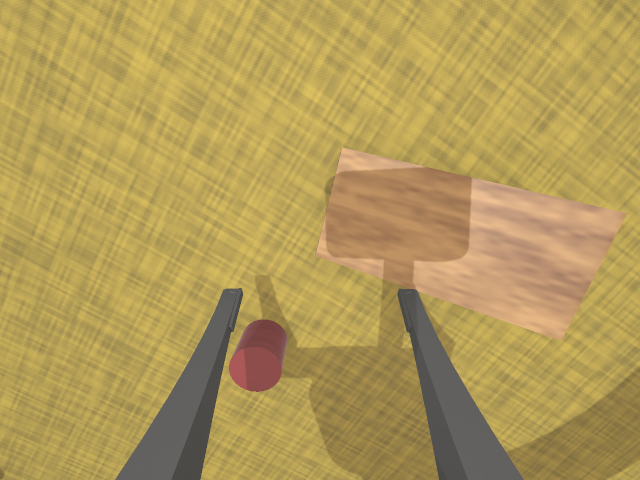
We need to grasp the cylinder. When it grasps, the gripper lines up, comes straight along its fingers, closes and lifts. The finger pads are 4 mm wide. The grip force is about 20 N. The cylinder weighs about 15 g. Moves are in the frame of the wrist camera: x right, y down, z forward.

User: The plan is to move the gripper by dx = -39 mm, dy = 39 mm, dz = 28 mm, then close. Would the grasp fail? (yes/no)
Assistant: no
